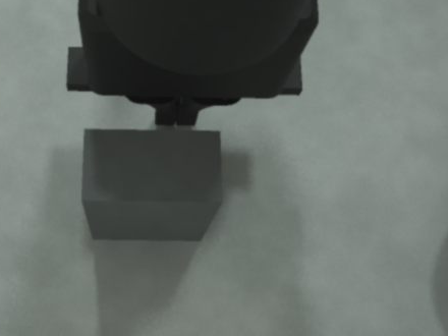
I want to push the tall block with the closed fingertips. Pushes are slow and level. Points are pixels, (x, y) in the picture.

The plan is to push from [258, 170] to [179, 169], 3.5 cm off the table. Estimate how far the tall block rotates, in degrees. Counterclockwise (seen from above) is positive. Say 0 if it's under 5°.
19
